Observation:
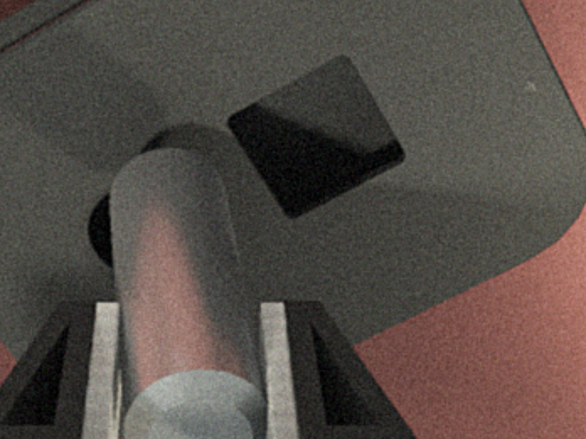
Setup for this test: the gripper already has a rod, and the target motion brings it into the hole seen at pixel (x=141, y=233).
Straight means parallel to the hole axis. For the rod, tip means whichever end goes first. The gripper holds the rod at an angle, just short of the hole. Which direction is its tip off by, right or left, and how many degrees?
Left, 3 degrees
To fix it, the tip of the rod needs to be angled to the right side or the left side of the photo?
It needs to be angled to the right side.
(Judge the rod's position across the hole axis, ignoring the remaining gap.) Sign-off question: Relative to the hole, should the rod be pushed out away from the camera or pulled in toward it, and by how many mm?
Out away from the camera, 10 mm
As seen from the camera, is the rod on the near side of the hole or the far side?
near
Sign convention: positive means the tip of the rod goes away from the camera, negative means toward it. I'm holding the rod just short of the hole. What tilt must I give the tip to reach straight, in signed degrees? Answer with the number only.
2
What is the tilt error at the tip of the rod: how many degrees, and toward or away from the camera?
2° toward the camera
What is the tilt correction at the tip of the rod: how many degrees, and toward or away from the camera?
2° away from the camera
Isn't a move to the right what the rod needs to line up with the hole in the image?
No
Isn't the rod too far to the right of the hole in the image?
Yes
